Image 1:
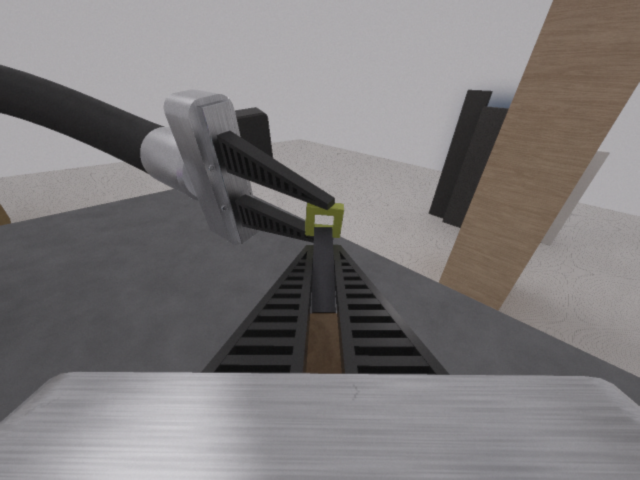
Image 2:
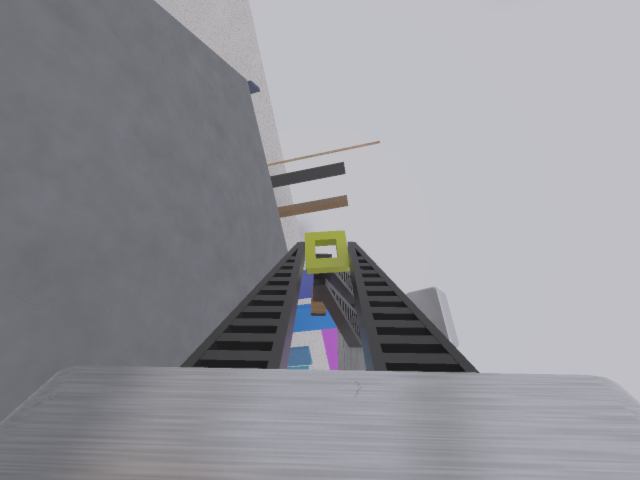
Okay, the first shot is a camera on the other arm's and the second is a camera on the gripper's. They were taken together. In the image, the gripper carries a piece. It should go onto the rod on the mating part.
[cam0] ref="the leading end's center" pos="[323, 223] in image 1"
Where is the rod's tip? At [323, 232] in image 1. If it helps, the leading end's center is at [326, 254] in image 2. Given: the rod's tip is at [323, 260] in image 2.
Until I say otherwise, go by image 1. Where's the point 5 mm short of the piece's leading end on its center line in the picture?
[324, 218]
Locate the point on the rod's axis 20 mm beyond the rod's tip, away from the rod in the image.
[323, 211]
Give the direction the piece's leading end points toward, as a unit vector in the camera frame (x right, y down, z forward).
[-0.06, 0.66, -0.75]
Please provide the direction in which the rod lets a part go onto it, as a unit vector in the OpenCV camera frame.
[-0.01, 0.70, -0.71]
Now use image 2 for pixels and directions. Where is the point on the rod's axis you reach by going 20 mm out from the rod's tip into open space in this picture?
[324, 243]
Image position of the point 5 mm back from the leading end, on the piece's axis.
[326, 249]
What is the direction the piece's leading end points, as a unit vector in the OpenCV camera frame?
[0.03, 0.57, 0.82]
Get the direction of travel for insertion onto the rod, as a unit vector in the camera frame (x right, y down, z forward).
[-0.03, 0.53, 0.85]
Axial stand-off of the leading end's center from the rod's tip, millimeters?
6.7 mm
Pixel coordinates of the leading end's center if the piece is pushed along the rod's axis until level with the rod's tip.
[325, 260]
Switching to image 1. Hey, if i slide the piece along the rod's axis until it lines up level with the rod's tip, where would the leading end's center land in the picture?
[323, 230]
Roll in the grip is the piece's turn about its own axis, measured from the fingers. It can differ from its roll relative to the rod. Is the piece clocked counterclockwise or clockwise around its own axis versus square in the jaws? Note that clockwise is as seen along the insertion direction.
counterclockwise
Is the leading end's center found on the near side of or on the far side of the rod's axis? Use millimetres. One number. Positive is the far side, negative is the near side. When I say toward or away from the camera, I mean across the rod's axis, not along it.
-1.4
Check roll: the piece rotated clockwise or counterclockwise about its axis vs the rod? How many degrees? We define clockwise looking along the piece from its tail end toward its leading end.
4 degrees counterclockwise
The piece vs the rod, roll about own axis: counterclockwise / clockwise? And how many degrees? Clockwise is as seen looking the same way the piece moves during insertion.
4 degrees counterclockwise
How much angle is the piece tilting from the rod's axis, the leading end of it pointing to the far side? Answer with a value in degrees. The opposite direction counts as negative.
-3
